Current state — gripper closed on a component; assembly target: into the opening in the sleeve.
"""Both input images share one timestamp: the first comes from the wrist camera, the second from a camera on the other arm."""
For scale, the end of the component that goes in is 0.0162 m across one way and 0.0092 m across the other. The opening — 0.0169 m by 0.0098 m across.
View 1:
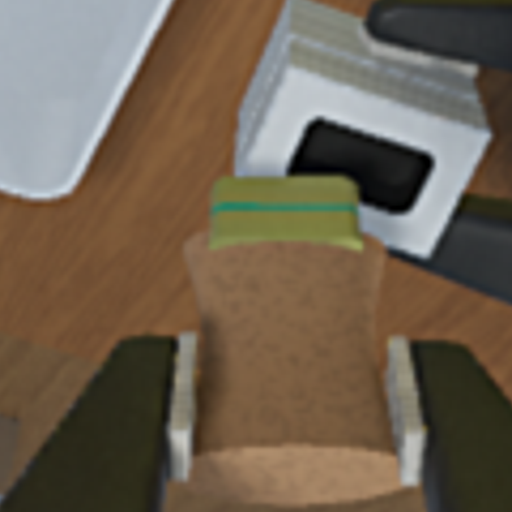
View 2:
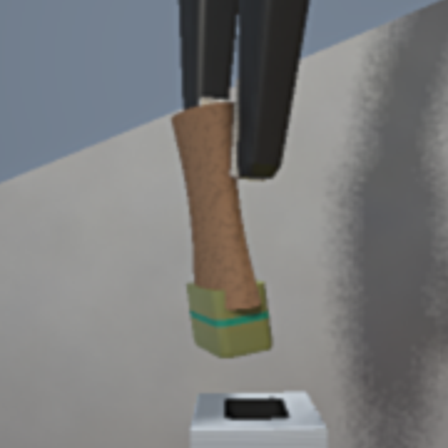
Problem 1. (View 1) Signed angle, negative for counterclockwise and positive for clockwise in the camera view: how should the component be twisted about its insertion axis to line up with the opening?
20°
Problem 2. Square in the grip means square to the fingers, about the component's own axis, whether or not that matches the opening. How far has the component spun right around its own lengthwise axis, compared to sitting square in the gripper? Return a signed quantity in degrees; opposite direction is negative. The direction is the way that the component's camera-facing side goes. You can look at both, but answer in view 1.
0
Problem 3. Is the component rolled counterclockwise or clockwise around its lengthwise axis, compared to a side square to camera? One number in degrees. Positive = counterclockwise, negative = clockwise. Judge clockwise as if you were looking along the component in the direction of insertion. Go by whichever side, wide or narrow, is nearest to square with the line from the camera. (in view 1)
-4
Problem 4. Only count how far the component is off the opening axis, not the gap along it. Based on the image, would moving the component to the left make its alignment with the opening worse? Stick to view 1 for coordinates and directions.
Yes
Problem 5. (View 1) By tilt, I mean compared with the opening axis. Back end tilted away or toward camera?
away
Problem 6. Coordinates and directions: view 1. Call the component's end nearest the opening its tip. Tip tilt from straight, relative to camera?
9° toward the camera.
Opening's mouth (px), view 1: [360, 167]
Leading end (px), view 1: [283, 205]
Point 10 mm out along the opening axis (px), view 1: [364, 209]
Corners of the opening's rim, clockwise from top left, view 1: [310, 112], [441, 155], [408, 220], [280, 178]
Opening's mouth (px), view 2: [255, 408]
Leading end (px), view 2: [232, 346]
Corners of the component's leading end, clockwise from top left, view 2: [193, 344], [240, 335], [274, 349], [223, 360]
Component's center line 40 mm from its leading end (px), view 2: [201, 112]
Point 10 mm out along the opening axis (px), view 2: [255, 346]
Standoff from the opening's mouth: 8.9 mm
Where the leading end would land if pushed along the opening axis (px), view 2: [232, 397]
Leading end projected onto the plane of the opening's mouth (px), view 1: [284, 169]
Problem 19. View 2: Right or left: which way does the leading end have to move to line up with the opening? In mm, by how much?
Right, 3.7 mm
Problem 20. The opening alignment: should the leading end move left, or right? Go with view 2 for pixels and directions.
Right
